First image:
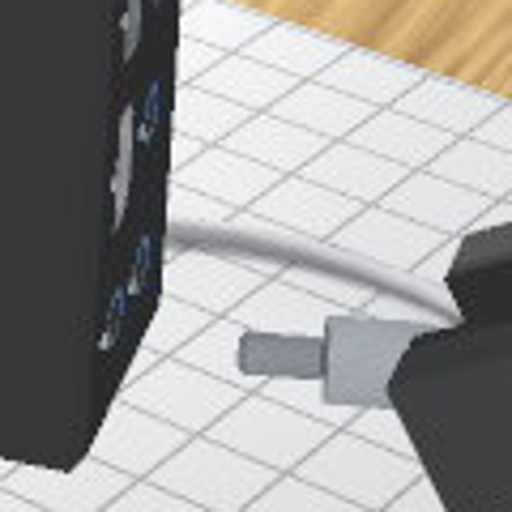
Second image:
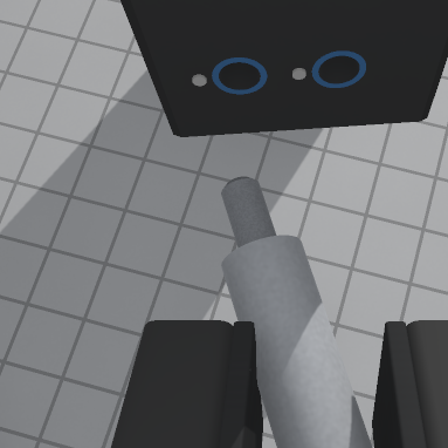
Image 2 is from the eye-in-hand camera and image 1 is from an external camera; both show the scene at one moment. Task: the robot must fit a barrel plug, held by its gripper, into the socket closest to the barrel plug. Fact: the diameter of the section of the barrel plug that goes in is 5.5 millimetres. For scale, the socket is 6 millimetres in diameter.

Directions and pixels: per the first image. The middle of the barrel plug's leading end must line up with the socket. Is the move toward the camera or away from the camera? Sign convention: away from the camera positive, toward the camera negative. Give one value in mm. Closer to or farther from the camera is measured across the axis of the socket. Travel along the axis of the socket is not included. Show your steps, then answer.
The first image: tip at (238, 352), socket at (114, 318)
The second image: tip at (238, 184), socket at (239, 76)
Let g be the gap along the axis, d the offset away from the first image's camera, and s the offset downward in the first image
s ≈ 1.1 mm
In the first image it looks 16.2 mm out along the axis: 0.98 g + 0.18 d = 16.2
In the second image it looks -0.9 mm across the axis (right is positive): 0.89 d - 0.46 s = -0.9
Solving: g = 16.6 mm, d = -0.4 mm
Final answer: +0.4
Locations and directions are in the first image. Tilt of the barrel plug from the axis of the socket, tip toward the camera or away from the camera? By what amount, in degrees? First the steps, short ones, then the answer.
If it were straight, the barrel plug would be seen about 81° from end-on
It's seen about 93° from end-on
Its rear end leans 93 - 81 = 12° away from the camera, so its tip points toward the camera
Final answer: Toward, 12°
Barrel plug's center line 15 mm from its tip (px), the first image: (357, 361)
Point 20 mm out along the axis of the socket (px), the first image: (266, 348)
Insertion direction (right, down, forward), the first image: [-0.93, -0.14, 0.33]
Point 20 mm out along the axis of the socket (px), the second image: (246, 203)
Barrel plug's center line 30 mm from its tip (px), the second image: (305, 389)
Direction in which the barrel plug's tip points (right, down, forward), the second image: [-0.31, -0.93, 0.22]
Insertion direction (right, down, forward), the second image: [-0.07, -0.97, 0.24]
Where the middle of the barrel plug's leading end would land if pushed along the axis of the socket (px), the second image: (233, 80)
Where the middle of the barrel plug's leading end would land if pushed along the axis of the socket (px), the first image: (111, 326)
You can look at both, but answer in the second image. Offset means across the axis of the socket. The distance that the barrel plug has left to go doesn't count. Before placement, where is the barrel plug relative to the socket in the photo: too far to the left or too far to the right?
It's too far to the left.
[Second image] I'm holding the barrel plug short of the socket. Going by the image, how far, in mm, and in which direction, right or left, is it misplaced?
0.9 mm, left
